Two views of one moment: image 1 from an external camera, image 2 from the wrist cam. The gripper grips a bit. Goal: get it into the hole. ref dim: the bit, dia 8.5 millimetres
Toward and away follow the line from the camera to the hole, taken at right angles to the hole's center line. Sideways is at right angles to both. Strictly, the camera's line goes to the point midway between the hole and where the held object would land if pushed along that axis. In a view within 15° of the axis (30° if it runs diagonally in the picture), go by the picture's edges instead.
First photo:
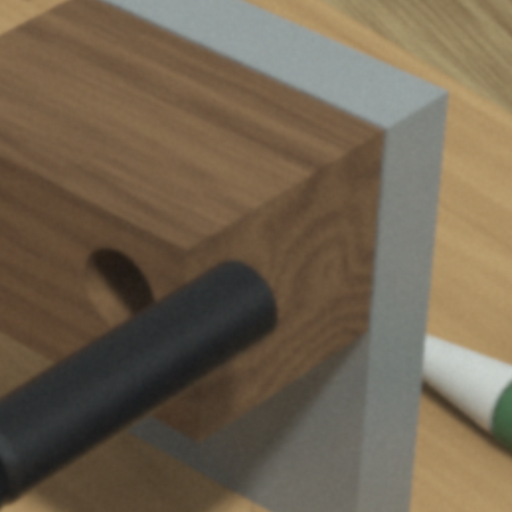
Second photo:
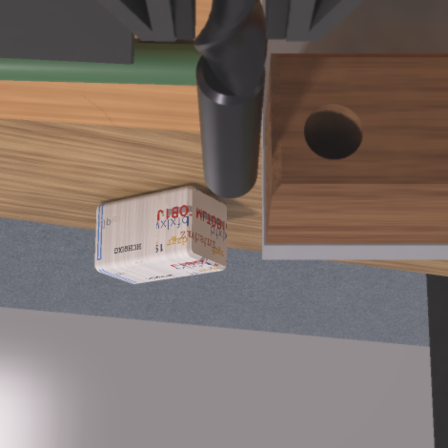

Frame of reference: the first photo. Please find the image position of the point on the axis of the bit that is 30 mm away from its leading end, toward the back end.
(29, 436)
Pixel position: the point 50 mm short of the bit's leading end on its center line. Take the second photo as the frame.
(230, 10)
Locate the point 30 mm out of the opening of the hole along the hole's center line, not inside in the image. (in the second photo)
(357, 40)
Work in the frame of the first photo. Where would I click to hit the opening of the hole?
(119, 291)
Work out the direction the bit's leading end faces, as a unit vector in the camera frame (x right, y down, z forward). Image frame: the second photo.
[0.00, 0.22, 0.97]
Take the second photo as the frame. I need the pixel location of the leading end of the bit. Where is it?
(230, 174)
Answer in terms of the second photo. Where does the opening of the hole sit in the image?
(333, 131)
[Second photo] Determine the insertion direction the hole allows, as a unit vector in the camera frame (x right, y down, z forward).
[0.00, 0.22, 0.97]
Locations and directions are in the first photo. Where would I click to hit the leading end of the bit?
(248, 297)
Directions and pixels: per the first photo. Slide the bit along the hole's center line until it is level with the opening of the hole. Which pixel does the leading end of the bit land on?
(249, 296)
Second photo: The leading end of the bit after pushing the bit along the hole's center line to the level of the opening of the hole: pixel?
(230, 174)
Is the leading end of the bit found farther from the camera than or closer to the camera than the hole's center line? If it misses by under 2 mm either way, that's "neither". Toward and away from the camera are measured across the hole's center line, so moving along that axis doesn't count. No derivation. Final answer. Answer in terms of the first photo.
Closer
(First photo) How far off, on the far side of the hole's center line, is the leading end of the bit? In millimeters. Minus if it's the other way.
-17
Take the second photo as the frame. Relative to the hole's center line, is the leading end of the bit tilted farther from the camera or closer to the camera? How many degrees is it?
0.0°
